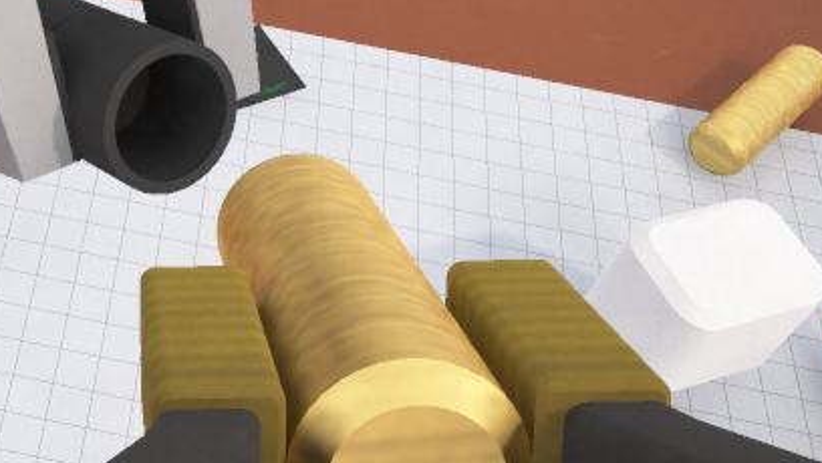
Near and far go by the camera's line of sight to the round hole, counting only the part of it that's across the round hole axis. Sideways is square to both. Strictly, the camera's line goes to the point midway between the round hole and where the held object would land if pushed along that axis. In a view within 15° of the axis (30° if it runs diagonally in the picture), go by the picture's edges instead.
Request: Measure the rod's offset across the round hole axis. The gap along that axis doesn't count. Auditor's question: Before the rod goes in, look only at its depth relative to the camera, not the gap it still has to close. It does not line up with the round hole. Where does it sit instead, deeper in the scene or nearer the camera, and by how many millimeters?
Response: Nearer the camera, 3 mm
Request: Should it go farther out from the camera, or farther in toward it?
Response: Farther out from the camera, 3 mm.
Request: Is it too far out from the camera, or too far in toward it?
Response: Too far in toward the camera, 3 mm.
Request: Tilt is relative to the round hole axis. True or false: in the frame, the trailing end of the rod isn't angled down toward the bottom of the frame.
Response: False
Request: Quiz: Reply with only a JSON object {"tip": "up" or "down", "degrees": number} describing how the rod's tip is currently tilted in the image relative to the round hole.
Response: {"tip": "up", "degrees": 12}
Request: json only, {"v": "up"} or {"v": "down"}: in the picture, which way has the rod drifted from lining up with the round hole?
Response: {"v": "down"}
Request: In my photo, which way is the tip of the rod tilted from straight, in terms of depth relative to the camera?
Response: Away from the camera
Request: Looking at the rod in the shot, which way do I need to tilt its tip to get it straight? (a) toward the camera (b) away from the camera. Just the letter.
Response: a
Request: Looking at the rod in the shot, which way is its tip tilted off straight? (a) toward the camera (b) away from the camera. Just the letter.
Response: b
